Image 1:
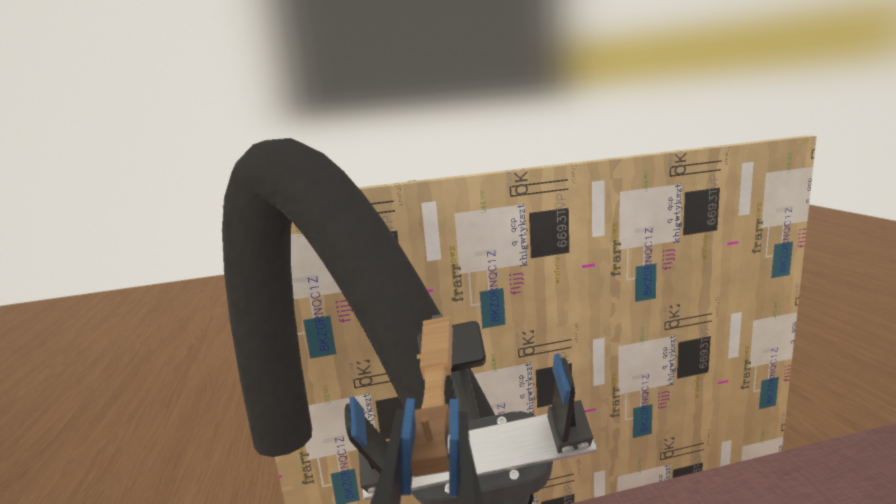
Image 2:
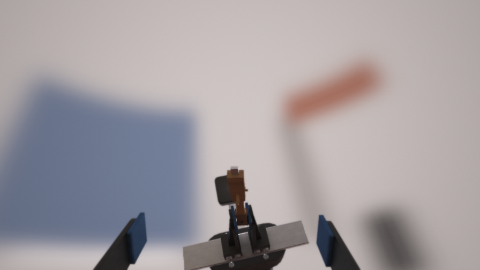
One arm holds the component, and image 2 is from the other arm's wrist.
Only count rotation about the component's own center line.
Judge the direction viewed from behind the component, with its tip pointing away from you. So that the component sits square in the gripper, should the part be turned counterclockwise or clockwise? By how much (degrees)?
clockwise, 13°
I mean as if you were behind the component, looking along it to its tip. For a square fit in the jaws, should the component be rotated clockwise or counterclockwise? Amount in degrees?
clockwise, 13°
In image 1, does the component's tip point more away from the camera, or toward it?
away
